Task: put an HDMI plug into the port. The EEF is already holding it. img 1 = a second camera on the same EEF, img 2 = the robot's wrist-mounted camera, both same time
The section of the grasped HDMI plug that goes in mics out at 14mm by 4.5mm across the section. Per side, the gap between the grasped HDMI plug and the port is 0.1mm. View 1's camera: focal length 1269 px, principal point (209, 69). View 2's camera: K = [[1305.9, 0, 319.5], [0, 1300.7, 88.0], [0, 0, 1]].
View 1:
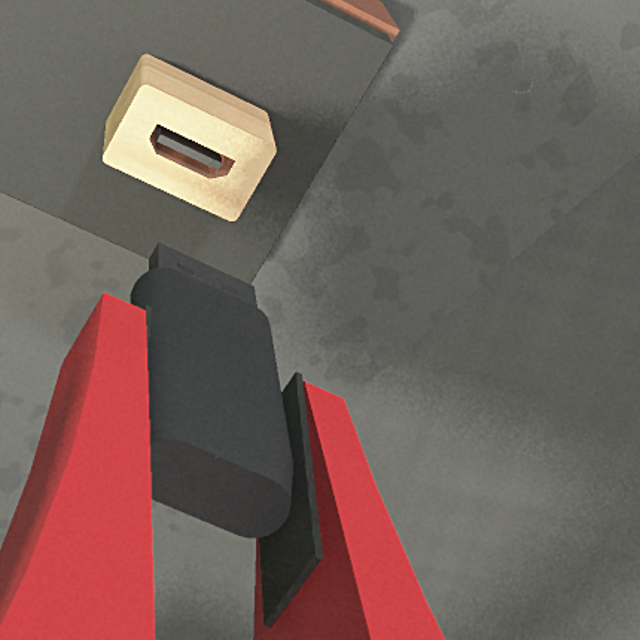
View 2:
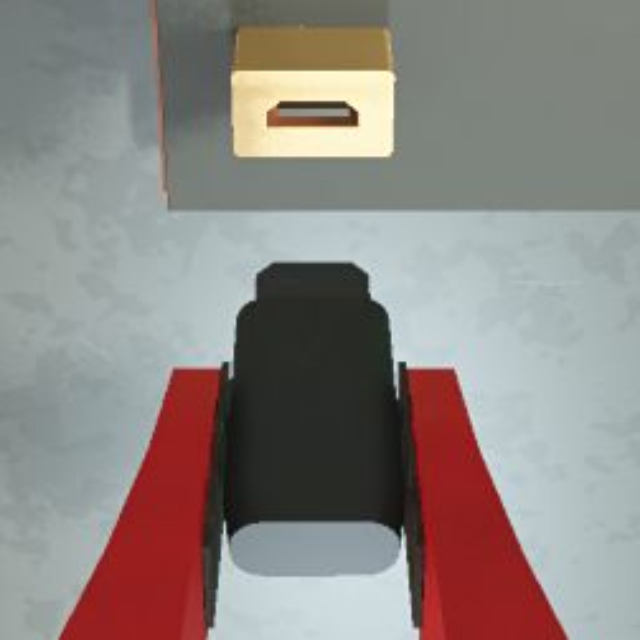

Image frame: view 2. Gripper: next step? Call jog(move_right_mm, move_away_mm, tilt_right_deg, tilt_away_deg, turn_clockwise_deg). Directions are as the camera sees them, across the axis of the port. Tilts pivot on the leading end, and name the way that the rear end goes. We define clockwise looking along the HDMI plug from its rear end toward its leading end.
jog(0.0, 0.0, 0, 0, 0)
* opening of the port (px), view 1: (189, 154)
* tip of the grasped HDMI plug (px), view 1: (198, 277)
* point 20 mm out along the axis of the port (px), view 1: (193, 207)
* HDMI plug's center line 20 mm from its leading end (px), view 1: (203, 359)
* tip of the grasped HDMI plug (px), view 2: (312, 275)
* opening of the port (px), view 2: (312, 114)
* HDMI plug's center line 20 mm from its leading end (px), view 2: (313, 382)
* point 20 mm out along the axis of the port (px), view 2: (312, 183)
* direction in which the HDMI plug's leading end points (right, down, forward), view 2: [-0.01, -0.47, 0.88]
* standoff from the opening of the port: 41.6 mm
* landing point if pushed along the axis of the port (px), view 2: (313, 114)
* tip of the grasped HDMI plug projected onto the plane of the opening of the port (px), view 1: (189, 154)
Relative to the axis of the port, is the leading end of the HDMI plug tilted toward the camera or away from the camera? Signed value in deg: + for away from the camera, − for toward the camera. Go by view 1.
0
